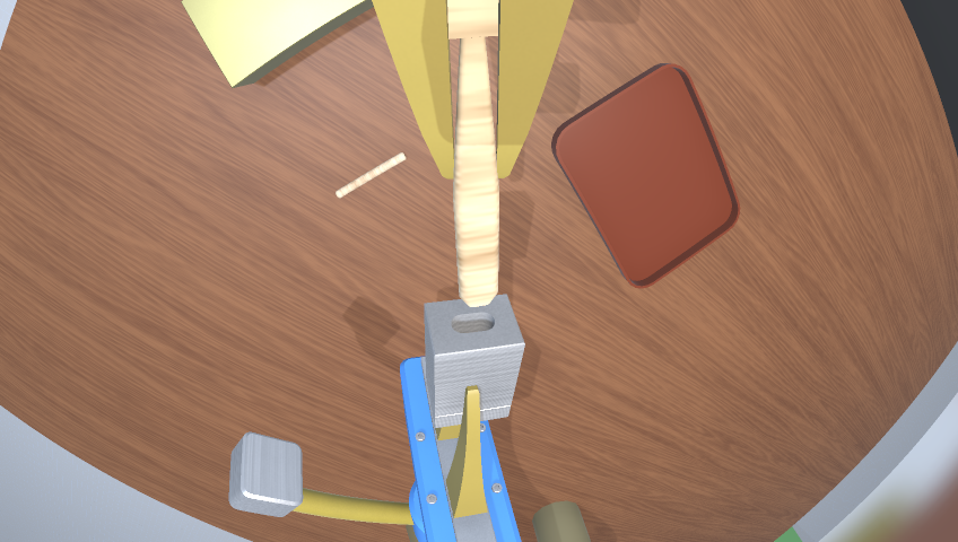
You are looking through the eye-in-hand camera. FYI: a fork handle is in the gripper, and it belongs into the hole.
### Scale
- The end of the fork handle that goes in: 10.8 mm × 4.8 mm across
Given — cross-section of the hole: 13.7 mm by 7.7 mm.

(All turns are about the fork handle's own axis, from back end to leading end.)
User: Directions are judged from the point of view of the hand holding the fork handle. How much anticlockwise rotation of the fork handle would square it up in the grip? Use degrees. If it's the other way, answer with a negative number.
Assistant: -12
